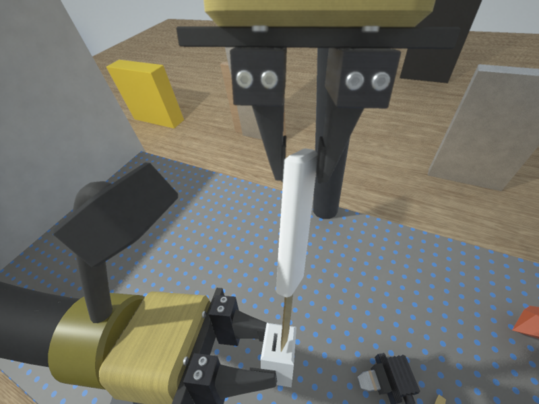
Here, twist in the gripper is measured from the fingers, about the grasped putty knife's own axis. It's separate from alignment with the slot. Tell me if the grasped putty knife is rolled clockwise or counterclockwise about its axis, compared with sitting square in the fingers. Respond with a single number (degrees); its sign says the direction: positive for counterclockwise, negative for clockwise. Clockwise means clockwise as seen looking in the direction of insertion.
-24
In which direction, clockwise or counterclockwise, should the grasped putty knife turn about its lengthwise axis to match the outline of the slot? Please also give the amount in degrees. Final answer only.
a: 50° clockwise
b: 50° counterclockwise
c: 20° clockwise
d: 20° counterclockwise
d
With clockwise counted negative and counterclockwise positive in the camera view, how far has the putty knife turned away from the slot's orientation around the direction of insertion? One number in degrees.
-20°
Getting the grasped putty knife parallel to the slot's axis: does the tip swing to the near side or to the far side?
Far side
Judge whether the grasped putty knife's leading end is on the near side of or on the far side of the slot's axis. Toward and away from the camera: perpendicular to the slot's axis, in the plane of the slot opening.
Near side
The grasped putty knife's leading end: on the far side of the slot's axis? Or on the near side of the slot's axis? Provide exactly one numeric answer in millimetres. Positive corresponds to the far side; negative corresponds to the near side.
-3
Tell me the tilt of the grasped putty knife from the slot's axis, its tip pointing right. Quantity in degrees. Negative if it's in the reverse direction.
-2
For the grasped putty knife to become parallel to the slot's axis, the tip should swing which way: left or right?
Right
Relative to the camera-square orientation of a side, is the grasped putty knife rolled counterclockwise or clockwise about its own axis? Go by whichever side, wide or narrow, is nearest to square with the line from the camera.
Clockwise
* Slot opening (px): (274, 342)
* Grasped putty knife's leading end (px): (284, 346)
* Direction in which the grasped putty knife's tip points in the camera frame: [-0.04, 0.91, 0.41]
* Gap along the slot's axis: 2 mm
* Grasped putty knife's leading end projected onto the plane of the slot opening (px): (284, 347)
